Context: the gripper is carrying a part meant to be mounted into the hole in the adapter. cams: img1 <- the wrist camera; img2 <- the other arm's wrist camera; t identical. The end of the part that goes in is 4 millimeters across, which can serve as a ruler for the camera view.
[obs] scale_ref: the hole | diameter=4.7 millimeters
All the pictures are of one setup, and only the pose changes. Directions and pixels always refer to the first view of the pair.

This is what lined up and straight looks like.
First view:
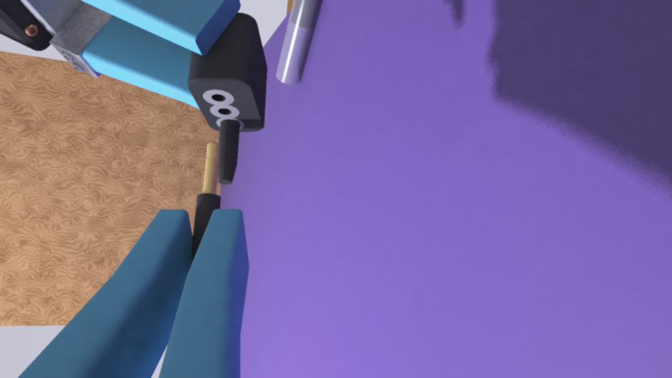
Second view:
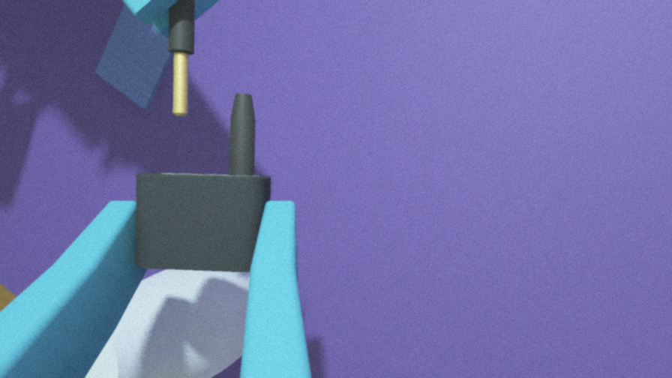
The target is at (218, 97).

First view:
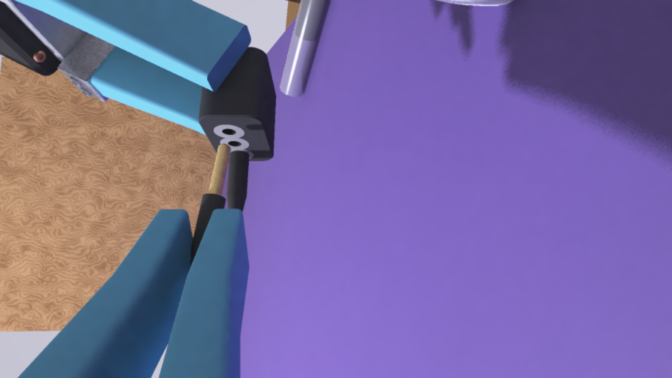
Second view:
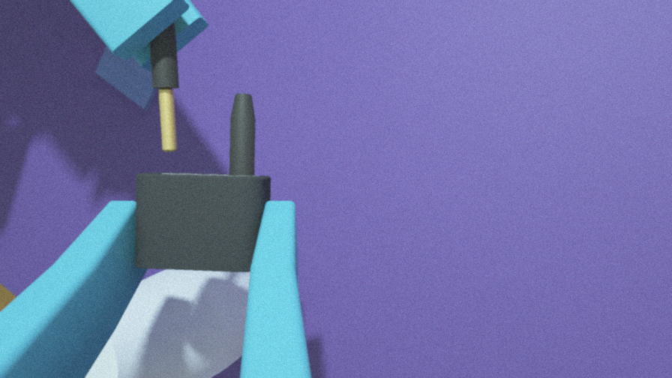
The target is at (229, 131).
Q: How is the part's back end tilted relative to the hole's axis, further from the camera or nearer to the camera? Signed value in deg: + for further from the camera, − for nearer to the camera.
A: -1
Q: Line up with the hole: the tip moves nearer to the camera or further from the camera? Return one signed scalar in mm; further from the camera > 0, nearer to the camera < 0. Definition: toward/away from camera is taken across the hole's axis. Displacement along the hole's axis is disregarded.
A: 2.7
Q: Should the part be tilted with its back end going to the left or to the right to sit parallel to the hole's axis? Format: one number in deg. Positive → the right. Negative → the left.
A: 6
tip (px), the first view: (225, 145)
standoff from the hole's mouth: 6.4 mm

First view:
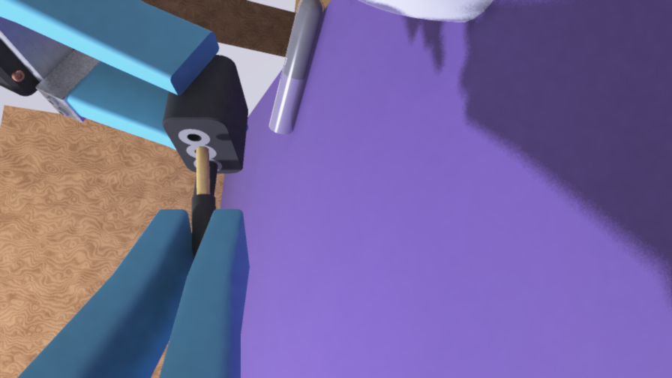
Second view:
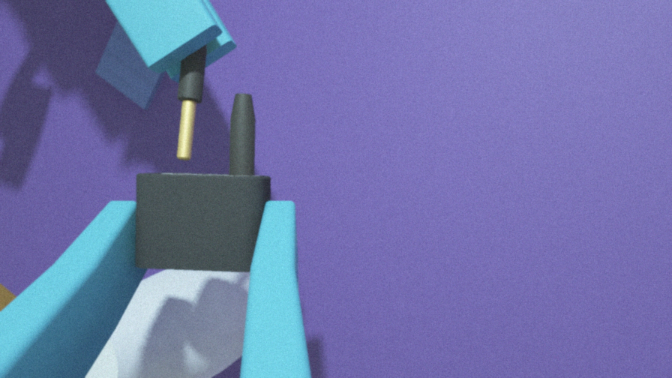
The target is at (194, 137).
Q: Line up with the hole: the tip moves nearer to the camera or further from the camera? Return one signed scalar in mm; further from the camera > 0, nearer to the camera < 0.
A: 1.1
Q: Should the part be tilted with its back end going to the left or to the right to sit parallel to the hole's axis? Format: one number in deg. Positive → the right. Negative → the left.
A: -8
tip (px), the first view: (202, 148)
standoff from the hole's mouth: 4.2 mm

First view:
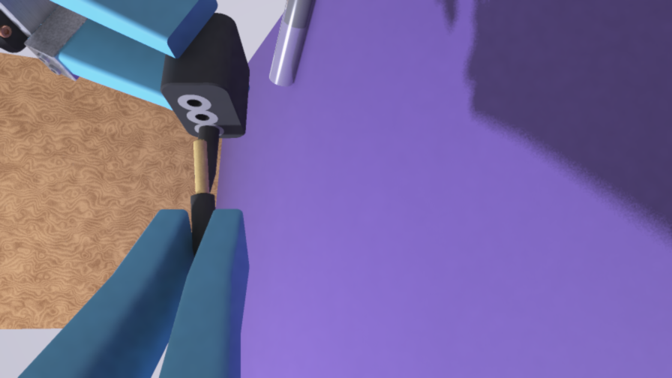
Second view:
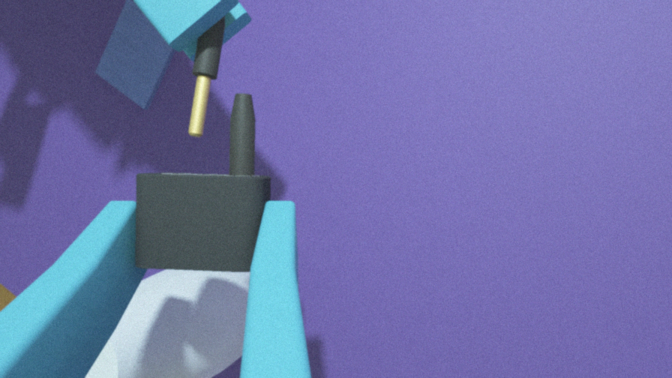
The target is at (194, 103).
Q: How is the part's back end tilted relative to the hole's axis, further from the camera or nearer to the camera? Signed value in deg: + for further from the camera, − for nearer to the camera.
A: 3
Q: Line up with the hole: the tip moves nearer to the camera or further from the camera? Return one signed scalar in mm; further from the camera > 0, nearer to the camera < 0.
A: -3.0
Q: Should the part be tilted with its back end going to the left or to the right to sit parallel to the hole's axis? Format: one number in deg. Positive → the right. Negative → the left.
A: -8
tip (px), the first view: (199, 140)
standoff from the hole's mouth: 11.1 mm

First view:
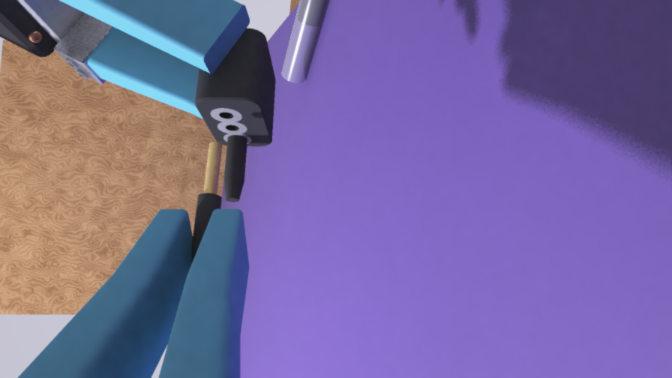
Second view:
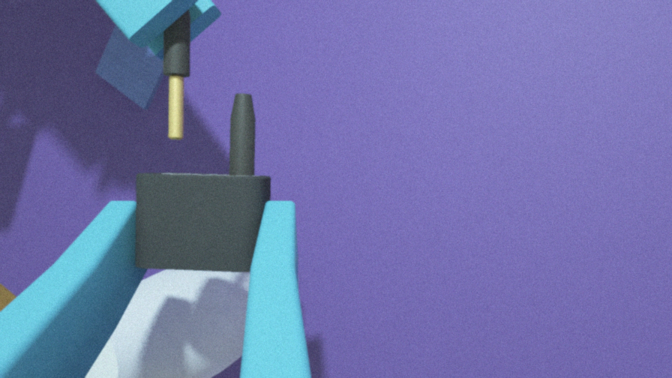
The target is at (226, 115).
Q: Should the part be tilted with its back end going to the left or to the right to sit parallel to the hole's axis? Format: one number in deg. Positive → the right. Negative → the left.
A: 1
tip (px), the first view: (216, 142)
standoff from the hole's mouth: 9.8 mm

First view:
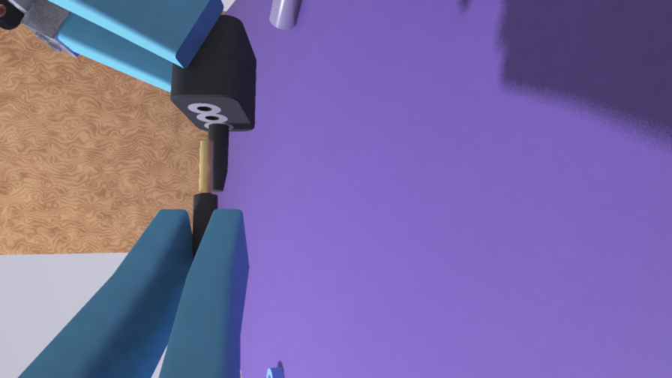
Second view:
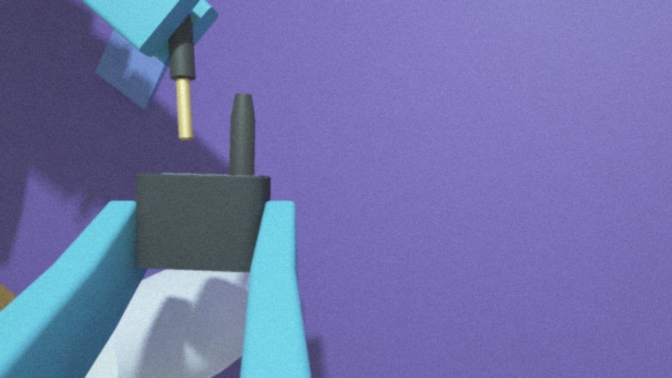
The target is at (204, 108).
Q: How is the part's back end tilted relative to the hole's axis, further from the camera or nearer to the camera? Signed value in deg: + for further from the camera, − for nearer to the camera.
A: -6
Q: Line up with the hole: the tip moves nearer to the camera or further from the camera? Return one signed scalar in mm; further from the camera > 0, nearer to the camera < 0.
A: -1.4
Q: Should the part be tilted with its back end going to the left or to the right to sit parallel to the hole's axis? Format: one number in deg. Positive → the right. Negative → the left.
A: -1
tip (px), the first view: (206, 140)
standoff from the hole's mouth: 9.8 mm
